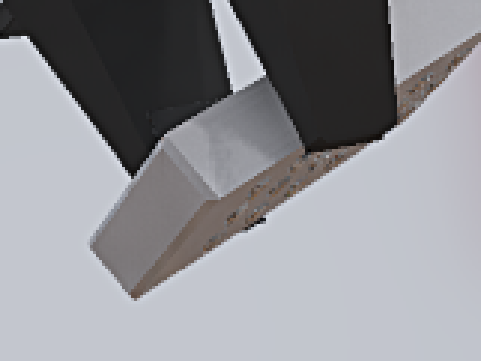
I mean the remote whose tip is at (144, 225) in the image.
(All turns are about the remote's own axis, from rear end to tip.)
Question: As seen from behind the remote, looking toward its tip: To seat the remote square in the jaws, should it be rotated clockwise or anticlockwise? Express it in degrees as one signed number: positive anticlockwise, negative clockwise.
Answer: 9
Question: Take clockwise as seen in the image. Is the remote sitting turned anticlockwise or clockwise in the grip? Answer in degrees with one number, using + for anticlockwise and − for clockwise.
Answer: 9
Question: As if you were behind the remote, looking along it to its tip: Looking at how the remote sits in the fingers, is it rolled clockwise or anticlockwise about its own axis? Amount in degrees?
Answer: clockwise, 9 deg
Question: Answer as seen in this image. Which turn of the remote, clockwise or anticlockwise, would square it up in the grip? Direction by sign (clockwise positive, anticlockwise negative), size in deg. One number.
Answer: 9
